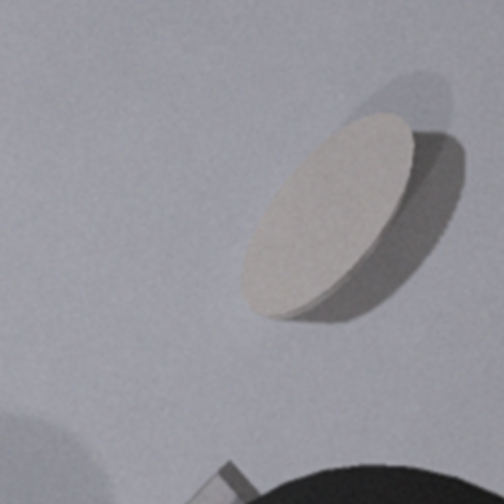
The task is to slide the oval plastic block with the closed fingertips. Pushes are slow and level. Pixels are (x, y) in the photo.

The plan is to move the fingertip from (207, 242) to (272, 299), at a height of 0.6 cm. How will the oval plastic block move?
It slides, and turns counterclockwise by about 20° (seen from above).
